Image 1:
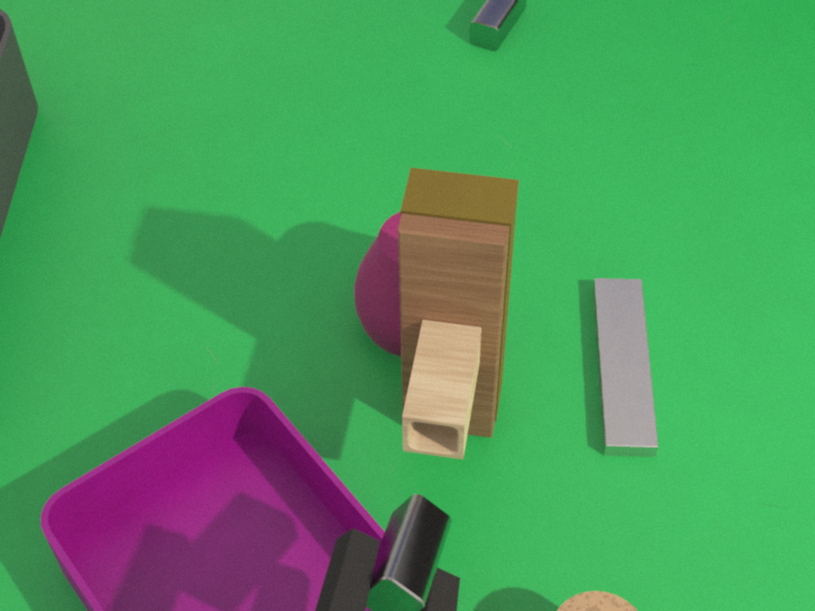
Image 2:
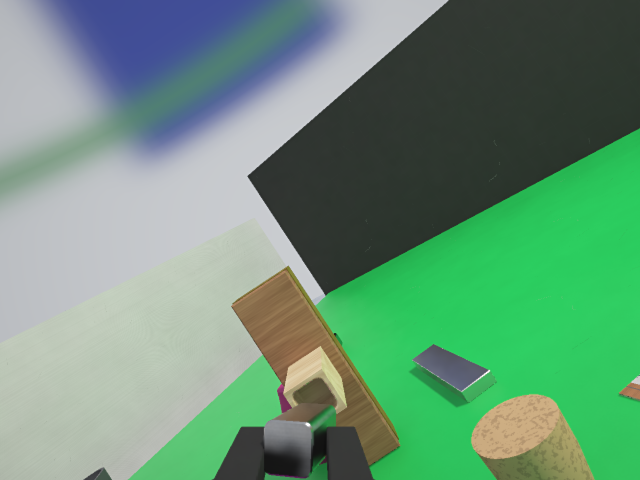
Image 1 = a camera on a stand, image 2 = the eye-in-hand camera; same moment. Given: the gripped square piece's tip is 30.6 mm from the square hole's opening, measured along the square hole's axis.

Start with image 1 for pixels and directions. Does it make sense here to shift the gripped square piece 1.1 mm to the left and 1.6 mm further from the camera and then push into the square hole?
Not yet. Swing the gripped square piece's rear end 6° to the right and 17° further from the camera, pivoting on its tip. Turn it 33° anticlockwise, as seen from its rear end. Then make that move, and guide it straight in.
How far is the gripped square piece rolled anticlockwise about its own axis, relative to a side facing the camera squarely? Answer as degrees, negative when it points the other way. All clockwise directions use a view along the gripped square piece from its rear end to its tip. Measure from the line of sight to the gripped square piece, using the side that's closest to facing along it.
-22
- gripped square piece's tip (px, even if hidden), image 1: x=421, y=517
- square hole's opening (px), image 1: x=433, y=438
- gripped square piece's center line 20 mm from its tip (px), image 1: x=406, y=561
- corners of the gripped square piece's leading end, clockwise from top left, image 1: x=390, y=515, x=417, y=491, x=453, y=519, x=426, y=542
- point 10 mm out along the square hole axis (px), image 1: x=428, y=464
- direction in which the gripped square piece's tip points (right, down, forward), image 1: [0.24, -0.53, 0.81]
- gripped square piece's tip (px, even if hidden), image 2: x=315, y=425
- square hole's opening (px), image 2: x=315, y=400
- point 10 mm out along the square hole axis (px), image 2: x=315, y=409
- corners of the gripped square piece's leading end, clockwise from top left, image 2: x=297, y=403, x=335, y=406, x=334, y=447, x=296, y=444
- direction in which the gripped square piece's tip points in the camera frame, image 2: [0.23, 0.21, 0.95]
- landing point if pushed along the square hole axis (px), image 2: x=315, y=396
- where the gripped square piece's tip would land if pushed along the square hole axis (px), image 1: x=437, y=436
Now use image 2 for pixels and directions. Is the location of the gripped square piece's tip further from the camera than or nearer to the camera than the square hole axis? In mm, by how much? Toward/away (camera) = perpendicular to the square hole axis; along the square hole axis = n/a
nearer, 2.0 mm
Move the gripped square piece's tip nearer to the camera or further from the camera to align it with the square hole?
further
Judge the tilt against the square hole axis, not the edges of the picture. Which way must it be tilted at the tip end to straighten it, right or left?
left
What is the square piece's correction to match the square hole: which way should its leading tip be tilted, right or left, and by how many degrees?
Left, 13 degrees
